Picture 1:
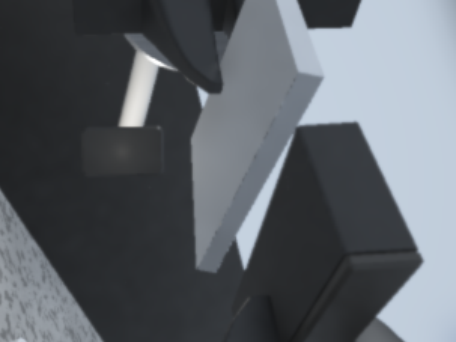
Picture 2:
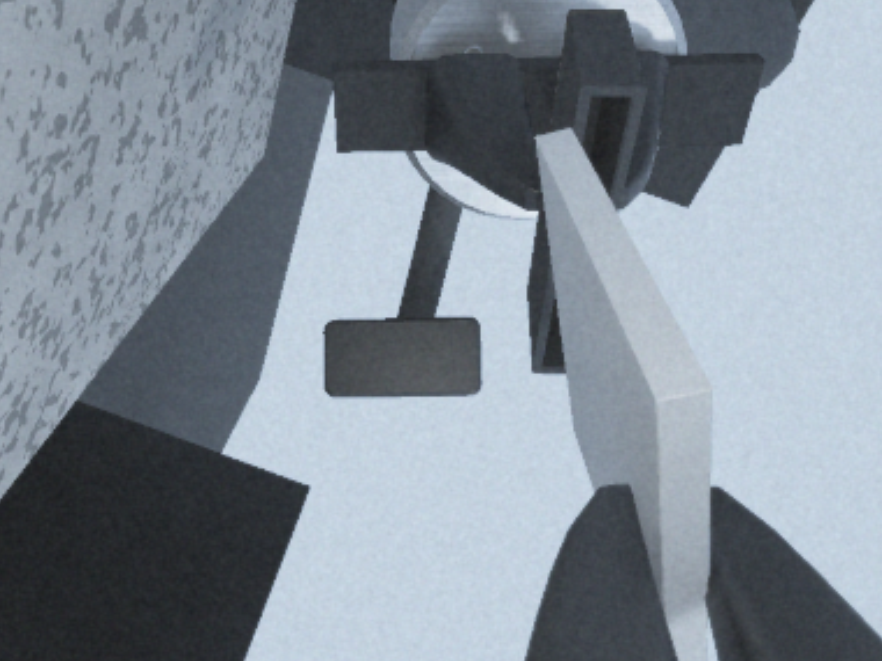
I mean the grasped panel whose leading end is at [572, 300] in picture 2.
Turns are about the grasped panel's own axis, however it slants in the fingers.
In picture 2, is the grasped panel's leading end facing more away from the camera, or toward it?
Away
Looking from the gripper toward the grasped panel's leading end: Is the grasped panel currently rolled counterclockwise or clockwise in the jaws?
Counterclockwise
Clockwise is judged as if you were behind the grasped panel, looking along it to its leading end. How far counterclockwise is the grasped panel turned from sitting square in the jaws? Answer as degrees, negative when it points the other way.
12
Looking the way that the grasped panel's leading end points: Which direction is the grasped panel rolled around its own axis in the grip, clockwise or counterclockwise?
Counterclockwise
